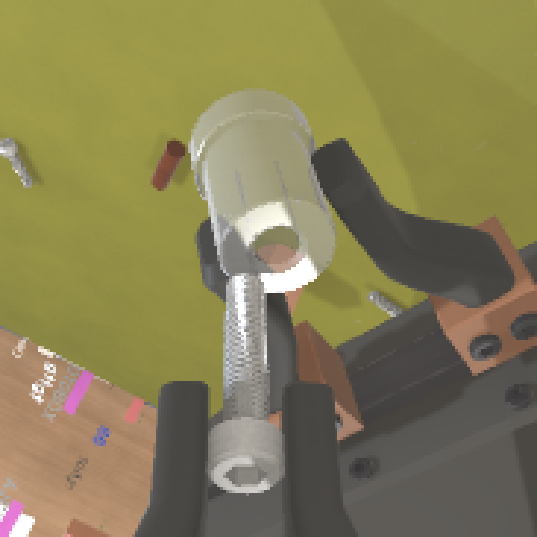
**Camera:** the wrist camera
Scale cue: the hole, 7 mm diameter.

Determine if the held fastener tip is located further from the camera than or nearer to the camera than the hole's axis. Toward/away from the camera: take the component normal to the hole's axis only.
further
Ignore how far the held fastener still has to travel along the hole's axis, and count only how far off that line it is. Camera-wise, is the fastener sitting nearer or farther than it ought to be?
farther
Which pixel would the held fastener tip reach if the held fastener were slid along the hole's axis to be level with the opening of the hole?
(244, 284)
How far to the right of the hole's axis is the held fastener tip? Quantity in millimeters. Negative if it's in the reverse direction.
-5.9
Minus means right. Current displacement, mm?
5.9 mm
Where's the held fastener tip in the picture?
(245, 286)
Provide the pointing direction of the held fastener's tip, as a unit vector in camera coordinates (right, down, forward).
[0.00, -0.75, 0.66]
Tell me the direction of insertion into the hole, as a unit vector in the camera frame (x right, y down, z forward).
[-0.13, -0.74, 0.66]
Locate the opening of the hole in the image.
(278, 250)
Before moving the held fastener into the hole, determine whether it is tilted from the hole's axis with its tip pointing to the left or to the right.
right
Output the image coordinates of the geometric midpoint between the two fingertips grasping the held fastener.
(245, 406)
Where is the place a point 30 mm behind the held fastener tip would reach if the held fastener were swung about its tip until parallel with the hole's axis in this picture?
(280, 451)
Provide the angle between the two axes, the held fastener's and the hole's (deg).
8 degrees
